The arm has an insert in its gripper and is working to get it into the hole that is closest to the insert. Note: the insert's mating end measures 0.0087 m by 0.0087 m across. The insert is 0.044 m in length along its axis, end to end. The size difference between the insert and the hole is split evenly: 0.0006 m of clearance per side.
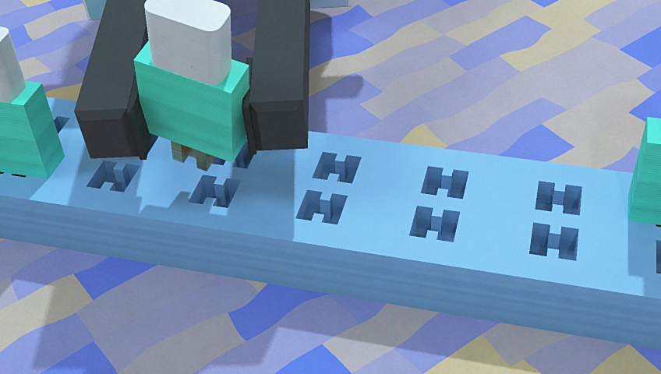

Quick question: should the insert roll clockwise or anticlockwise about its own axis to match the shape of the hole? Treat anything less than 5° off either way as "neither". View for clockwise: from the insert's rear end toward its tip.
anticlockwise
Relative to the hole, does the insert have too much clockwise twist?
Yes.
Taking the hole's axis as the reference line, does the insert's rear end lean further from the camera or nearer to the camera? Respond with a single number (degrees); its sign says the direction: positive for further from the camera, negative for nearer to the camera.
-12
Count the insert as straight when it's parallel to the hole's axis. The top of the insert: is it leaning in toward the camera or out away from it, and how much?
In toward the camera, 12 degrees
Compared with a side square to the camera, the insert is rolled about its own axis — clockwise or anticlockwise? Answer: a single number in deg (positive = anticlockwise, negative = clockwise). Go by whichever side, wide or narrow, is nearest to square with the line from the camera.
-30
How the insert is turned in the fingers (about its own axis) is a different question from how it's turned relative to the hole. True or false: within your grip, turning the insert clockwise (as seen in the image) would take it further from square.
True
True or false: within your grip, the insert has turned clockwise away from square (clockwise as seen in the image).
True
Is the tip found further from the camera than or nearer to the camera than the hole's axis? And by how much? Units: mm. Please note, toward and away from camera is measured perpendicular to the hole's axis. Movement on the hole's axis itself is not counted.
3 mm further
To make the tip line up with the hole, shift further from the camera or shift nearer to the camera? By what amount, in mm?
3 mm nearer
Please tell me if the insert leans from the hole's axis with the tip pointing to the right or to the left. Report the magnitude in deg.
4° left
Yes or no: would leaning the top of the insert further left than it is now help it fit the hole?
yes
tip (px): (198, 152)
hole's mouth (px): (214, 191)
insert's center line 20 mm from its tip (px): (194, 93)
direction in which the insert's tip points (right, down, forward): [-0.07, 0.60, 0.79]
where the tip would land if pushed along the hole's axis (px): (204, 183)
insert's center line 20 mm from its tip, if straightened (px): (185, 82)
